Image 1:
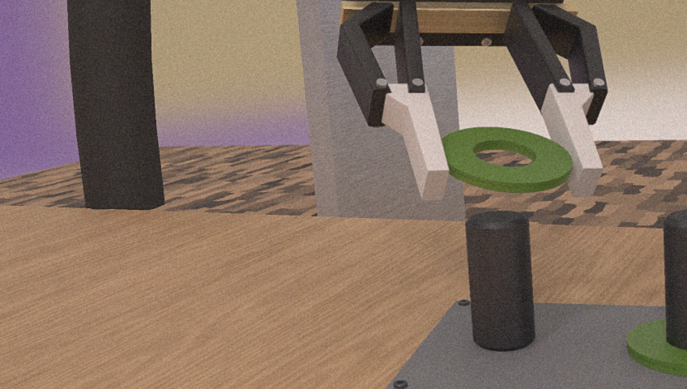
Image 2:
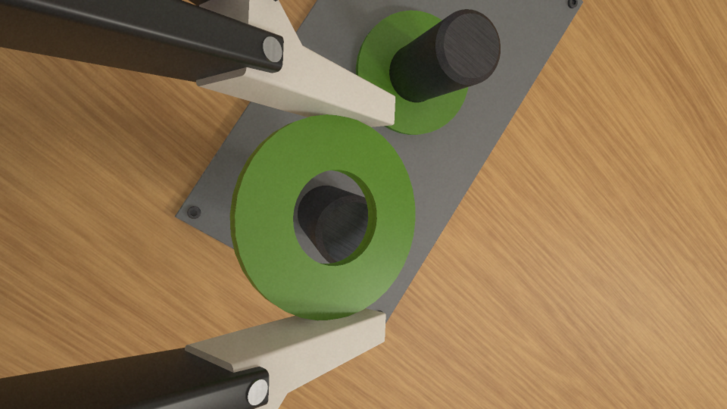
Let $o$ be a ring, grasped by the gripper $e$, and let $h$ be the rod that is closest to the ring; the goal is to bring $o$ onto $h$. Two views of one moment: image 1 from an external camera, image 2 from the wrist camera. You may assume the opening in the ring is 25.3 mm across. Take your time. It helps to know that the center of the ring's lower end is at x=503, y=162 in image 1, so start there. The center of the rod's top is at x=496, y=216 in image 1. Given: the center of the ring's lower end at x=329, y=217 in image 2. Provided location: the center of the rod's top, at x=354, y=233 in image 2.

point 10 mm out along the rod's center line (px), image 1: x=494, y=191
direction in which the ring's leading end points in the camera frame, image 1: [-0.05, 0.89, 0.46]
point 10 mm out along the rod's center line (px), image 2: x=362, y=239
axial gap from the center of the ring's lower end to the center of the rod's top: 18.8 mm
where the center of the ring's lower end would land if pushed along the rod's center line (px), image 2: x=318, y=208
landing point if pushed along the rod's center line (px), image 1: x=506, y=208

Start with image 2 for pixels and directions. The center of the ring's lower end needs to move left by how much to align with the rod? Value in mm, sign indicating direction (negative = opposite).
-11.6

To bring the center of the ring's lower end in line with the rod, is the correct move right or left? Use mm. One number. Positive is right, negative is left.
11.6

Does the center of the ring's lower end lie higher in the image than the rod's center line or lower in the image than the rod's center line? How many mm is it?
8.7 mm higher

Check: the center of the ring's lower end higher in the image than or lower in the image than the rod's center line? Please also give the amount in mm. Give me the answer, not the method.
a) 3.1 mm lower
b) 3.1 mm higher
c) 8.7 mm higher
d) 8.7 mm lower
c

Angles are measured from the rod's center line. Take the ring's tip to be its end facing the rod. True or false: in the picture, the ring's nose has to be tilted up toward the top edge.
True

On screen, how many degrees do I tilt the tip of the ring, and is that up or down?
4.1°, up

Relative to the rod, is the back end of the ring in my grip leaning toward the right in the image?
Yes

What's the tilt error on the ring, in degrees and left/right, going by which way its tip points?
18.0° left

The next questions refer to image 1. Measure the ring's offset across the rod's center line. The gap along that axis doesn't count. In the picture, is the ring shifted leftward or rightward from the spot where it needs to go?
It's shifted rightward.
